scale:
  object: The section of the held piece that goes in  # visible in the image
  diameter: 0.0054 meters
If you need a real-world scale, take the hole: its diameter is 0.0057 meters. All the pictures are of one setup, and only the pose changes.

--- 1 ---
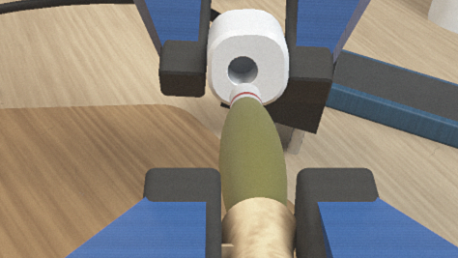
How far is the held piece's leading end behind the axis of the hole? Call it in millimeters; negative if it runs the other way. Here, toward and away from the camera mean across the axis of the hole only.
0
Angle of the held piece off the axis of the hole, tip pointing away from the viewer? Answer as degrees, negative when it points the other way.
0
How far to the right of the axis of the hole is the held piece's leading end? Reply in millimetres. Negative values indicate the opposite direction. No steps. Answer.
0
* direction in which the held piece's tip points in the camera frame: [0.03, -0.42, 0.91]
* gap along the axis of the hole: 15 mm

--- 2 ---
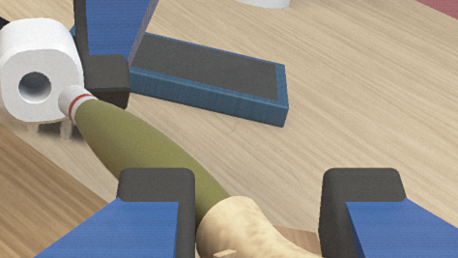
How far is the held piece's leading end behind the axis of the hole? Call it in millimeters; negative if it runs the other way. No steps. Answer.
-1
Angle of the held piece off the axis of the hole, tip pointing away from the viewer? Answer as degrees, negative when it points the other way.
-3
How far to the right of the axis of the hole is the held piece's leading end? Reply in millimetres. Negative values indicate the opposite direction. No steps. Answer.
6
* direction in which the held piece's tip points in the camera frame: [-0.49, -0.40, 0.77]
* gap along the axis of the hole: 11 mm

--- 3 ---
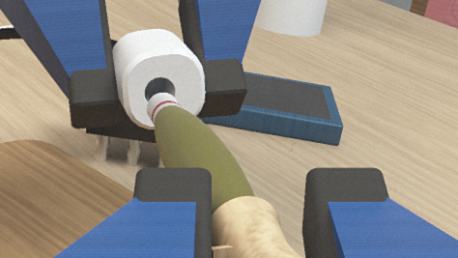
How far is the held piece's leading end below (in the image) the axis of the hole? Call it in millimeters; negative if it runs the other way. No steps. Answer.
-1
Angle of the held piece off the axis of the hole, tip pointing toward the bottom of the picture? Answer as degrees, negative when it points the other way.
0
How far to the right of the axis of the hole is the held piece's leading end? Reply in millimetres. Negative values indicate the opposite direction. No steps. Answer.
-2
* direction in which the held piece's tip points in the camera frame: [-0.22, -0.38, 0.90]
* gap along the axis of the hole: 10 mm

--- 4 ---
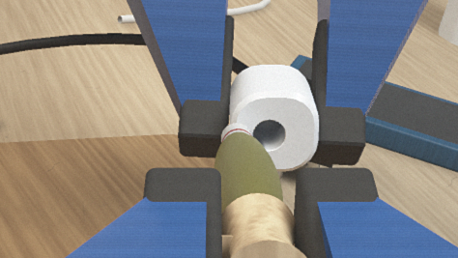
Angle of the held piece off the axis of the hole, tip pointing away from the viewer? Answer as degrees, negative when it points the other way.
9
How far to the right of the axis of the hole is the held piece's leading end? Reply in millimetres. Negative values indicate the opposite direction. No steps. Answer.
-6
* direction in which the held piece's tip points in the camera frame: [0.01, -0.27, 0.96]
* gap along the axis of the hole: 1 mm

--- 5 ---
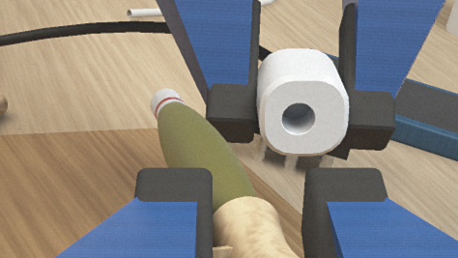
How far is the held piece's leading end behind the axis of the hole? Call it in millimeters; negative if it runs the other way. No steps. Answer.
-5
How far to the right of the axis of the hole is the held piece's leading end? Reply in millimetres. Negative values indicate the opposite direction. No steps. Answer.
-23
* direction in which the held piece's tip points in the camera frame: [-0.21, -0.40, 0.89]
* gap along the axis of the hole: 1 mm
